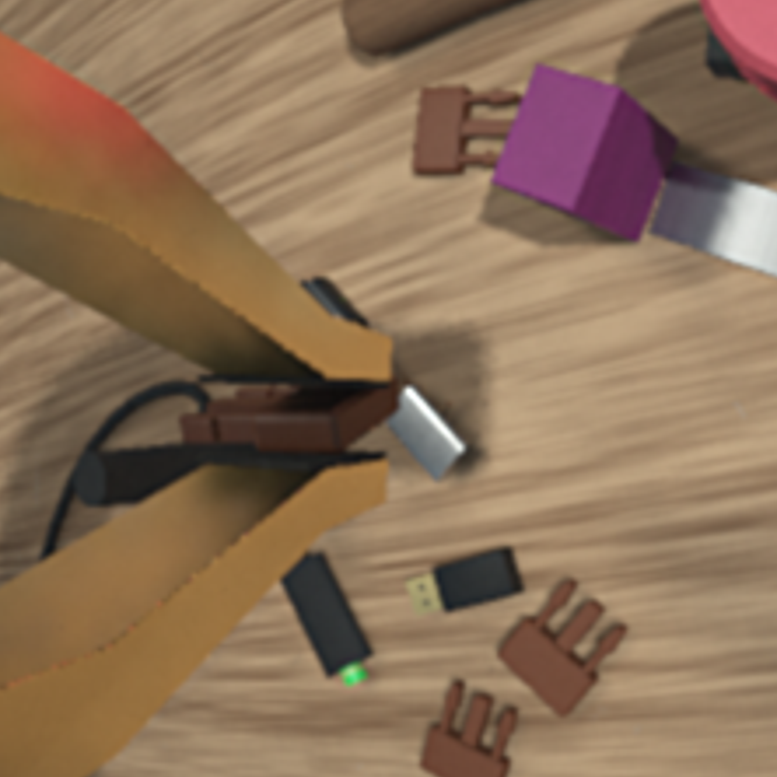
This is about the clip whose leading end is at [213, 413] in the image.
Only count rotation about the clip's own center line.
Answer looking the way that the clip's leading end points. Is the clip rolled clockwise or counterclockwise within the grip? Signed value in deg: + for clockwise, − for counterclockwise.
-14.7
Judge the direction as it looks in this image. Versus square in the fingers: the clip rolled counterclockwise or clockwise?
counterclockwise
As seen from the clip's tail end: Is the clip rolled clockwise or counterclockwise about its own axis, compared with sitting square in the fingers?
counterclockwise
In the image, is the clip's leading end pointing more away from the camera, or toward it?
away
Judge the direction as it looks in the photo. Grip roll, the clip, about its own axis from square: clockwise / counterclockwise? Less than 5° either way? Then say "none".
counterclockwise
